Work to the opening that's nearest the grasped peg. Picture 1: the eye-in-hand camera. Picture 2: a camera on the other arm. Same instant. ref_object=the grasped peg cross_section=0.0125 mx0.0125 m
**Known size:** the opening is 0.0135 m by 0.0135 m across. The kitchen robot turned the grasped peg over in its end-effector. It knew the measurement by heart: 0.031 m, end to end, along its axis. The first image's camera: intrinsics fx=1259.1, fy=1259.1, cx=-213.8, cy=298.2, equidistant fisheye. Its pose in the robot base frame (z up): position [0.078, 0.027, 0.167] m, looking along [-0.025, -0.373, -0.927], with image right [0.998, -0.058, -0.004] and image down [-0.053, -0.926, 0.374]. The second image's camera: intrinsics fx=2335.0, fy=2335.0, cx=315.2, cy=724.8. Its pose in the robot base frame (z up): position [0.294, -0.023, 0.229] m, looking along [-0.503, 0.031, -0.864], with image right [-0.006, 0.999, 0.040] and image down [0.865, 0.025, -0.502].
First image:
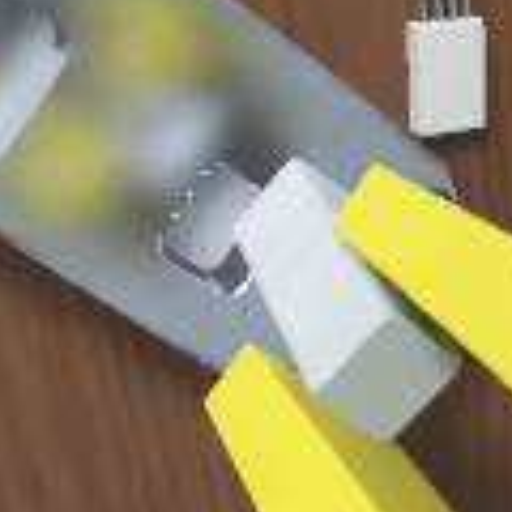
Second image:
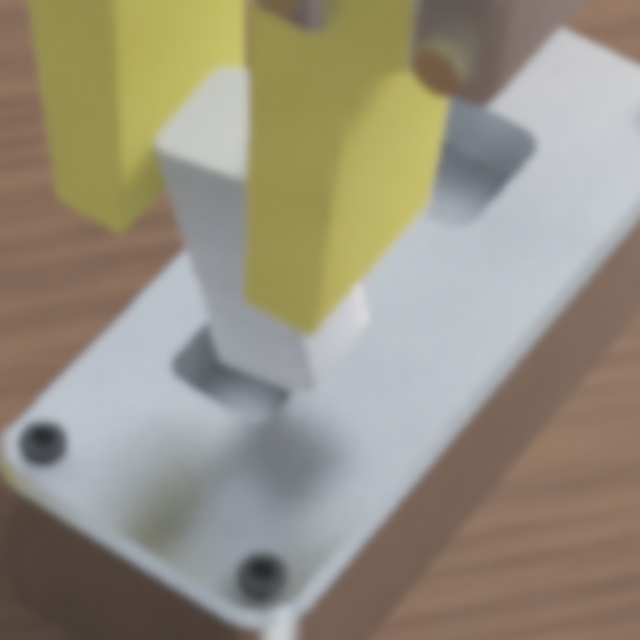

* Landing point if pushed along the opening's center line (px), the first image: (267, 192)
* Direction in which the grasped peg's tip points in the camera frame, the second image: [0.17, 0.53, 0.83]
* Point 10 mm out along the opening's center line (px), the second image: (247, 298)
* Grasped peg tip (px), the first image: (296, 218)
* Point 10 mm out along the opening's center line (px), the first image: (251, 260)
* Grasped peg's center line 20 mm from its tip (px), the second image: (257, 203)
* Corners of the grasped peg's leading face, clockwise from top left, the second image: (278, 279), (373, 317), (308, 399), (212, 359)
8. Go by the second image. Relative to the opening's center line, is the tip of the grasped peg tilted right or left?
Right
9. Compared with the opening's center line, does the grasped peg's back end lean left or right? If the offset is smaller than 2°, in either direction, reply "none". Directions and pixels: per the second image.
Left
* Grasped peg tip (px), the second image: (293, 338)
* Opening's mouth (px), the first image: (224, 232)
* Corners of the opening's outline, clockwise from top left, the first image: (215, 159), (294, 216), (232, 301), (152, 248)
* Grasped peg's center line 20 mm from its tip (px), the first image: (353, 317)
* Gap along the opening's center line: 10 mm
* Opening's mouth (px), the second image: (246, 358)
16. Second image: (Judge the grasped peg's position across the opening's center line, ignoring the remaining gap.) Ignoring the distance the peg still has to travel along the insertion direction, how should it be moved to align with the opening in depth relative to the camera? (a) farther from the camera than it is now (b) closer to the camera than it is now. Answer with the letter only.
a
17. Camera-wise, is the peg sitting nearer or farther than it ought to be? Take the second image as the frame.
nearer
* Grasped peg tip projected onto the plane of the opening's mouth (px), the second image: (290, 398)
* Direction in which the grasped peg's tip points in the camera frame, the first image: [0.03, -0.56, 0.83]
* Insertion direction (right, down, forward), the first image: [0.00, -0.37, 0.93]
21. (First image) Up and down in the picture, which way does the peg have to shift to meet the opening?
Down
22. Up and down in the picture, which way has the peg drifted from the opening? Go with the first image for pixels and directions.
Up
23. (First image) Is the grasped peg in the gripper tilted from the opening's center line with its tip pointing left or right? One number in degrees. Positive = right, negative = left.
1
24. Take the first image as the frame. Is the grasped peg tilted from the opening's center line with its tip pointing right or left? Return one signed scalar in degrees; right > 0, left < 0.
1
